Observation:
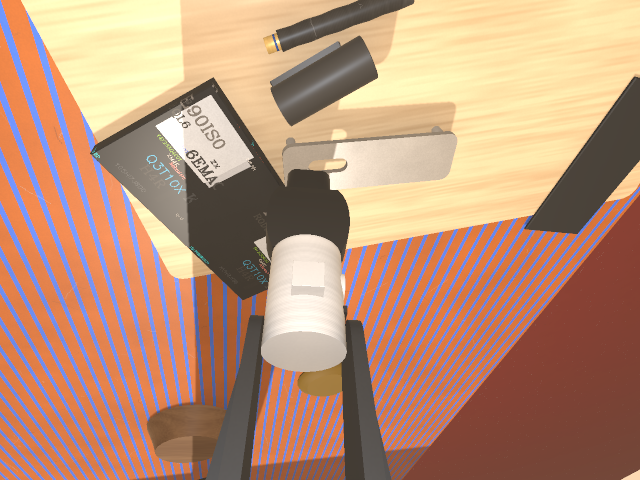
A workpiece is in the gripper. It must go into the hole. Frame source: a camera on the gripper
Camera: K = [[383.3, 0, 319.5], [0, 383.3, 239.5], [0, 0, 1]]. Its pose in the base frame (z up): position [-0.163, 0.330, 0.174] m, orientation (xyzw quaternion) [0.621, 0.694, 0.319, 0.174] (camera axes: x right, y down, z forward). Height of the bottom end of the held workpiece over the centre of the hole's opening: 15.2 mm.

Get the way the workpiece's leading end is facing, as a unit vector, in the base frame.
[-0.05, 0.14, -0.99]
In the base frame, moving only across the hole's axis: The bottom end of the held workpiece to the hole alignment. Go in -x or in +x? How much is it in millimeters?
2.6 mm +x
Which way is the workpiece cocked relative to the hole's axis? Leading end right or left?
Right
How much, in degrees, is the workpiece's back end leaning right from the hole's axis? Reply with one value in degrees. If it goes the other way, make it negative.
-9
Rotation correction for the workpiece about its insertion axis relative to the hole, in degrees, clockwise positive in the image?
-6
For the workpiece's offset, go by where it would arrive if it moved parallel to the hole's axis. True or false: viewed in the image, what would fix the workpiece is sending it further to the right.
True
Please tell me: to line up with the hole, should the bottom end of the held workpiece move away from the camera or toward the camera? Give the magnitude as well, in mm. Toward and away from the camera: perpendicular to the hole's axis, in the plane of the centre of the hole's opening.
7.4 mm away
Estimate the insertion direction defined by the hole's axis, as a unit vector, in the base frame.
[0.00, 0.00, -1.00]
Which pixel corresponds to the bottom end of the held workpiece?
(308, 176)
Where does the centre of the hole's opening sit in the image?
(328, 166)
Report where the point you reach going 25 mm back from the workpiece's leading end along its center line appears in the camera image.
(307, 209)
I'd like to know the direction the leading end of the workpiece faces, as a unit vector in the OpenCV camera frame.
[-0.01, -0.69, 0.73]
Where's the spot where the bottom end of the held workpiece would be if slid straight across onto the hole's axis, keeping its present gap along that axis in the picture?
(333, 182)
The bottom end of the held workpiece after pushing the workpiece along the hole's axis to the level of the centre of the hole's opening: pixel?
(304, 160)
